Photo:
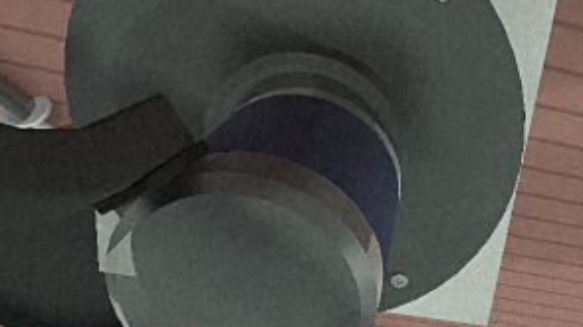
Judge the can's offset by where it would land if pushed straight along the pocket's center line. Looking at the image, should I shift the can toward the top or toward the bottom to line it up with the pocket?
Shift it toward the bottom of the image.

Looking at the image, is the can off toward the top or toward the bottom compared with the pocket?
It's off toward the top of the image.

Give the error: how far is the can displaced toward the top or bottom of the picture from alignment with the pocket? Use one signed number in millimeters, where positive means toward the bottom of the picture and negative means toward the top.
-2.8 mm

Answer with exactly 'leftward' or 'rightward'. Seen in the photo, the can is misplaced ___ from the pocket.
rightward

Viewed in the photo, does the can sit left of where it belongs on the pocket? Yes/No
No

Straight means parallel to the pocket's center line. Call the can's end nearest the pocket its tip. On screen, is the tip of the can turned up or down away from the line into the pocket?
up

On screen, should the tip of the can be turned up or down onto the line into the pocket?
down
